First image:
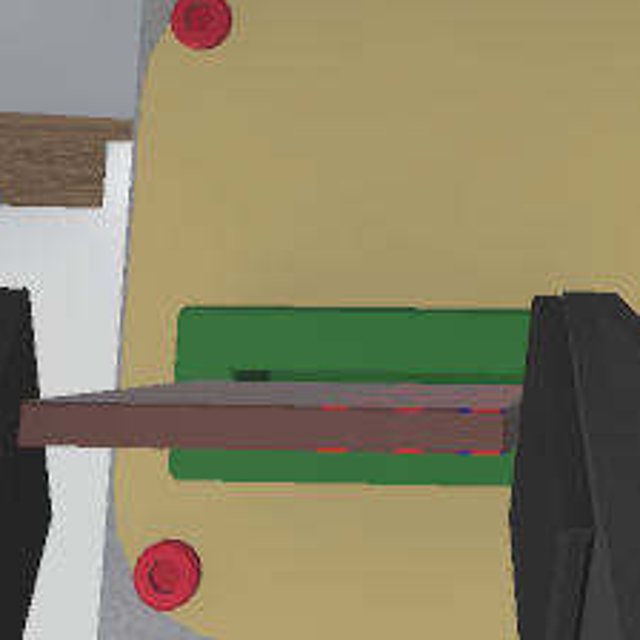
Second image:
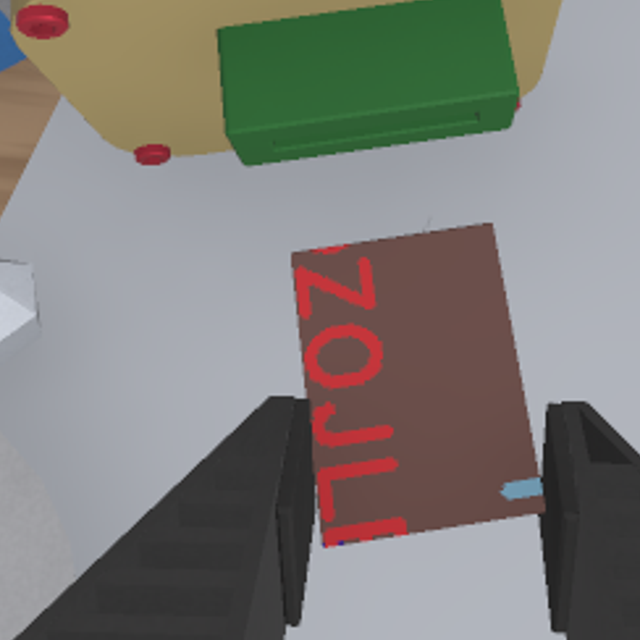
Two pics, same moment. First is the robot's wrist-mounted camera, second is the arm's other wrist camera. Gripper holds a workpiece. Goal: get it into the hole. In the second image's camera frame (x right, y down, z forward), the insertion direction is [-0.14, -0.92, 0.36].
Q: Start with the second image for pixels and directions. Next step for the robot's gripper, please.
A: It's lined up and straight, so guide it straight in.
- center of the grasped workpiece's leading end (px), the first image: (365, 398)
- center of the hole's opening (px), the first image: (394, 395)
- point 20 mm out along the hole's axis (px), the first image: (351, 408)
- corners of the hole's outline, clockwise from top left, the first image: (234, 370), (557, 374), (557, 420), (232, 415)
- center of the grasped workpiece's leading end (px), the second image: (392, 238)
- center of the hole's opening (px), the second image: (375, 132)
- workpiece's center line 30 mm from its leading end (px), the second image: (431, 509)
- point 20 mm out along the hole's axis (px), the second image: (398, 293)
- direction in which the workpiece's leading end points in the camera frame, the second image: [-0.15, -0.92, 0.36]
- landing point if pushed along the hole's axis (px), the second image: (376, 132)
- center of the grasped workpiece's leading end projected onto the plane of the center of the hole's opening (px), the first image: (392, 391)
